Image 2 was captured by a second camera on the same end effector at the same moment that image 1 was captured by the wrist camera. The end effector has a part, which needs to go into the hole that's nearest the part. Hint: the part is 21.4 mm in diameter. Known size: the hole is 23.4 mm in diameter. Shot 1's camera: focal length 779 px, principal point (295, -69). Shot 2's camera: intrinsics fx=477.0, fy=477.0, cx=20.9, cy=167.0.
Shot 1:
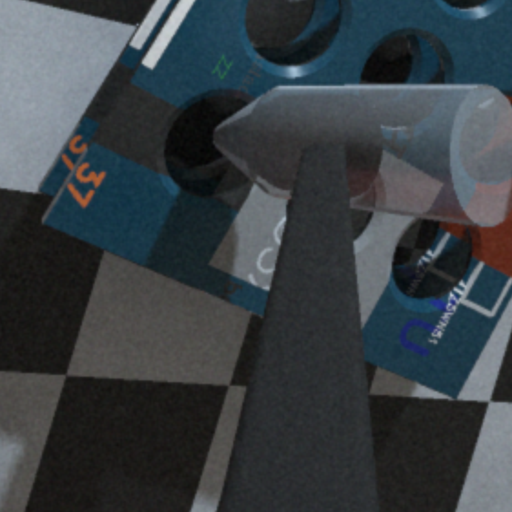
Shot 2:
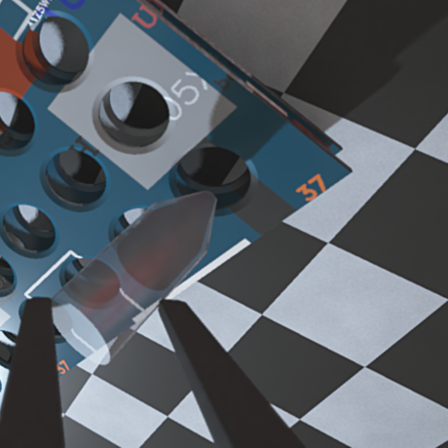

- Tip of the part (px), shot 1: (222, 136)
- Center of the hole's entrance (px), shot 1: (218, 149)
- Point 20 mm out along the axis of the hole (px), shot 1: (244, 187)
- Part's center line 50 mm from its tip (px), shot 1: (410, 149)
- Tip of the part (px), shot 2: (208, 197)
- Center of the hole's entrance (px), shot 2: (211, 181)
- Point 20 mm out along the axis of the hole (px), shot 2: (208, 212)
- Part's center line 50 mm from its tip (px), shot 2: (113, 294)
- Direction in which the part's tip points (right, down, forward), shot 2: [0.72, -0.51, 0.48]
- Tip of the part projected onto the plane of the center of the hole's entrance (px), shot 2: (209, 192)
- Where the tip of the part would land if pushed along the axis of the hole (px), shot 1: (218, 130)

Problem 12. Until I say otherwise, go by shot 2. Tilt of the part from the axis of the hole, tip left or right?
Right

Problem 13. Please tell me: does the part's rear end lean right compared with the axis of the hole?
No

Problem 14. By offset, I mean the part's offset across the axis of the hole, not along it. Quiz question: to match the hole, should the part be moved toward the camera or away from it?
Toward it

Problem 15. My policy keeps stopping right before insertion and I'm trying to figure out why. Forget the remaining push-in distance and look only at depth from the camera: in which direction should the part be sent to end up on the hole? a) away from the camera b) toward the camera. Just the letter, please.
b

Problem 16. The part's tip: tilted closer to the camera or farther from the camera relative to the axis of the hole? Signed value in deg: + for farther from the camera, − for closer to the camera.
-12

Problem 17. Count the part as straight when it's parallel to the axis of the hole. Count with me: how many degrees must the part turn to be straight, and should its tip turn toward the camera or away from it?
12 degrees, away from the camera.

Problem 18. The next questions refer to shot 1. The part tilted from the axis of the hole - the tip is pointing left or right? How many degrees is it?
Left, 25°

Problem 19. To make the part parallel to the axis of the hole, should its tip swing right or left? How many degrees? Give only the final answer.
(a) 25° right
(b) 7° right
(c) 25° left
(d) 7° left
a
